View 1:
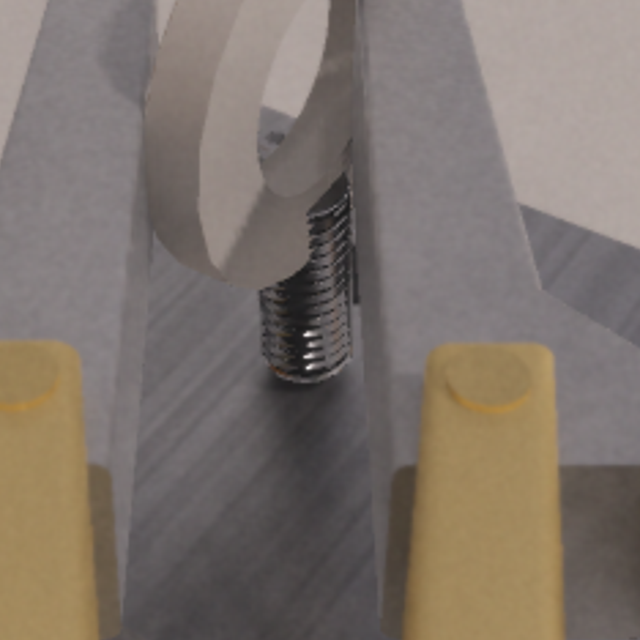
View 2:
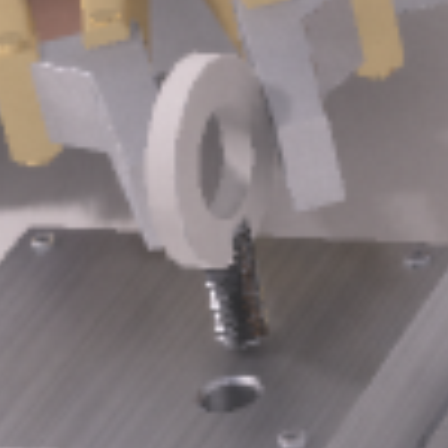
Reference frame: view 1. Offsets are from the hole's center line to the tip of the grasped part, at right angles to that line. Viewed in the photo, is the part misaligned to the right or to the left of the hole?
Left

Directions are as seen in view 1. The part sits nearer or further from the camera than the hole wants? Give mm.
Nearer, 12.8 mm.

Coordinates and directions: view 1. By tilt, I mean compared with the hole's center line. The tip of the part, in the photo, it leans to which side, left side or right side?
right

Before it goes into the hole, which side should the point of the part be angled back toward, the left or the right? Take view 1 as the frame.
It should be angled back toward the left.

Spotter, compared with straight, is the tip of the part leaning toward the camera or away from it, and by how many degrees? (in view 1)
Away from the camera, 4°
